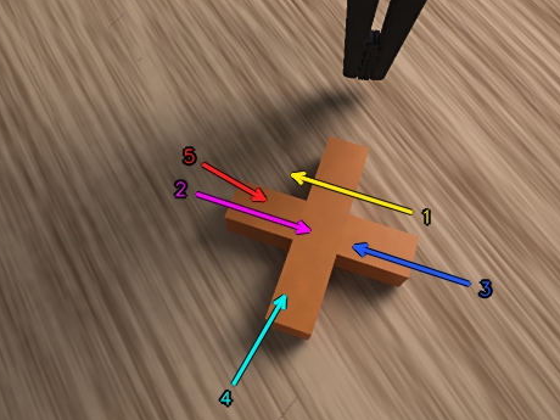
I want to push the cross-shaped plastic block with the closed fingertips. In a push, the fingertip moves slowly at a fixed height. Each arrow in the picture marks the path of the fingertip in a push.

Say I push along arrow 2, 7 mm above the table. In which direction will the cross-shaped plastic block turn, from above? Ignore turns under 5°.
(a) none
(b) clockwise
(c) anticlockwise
a
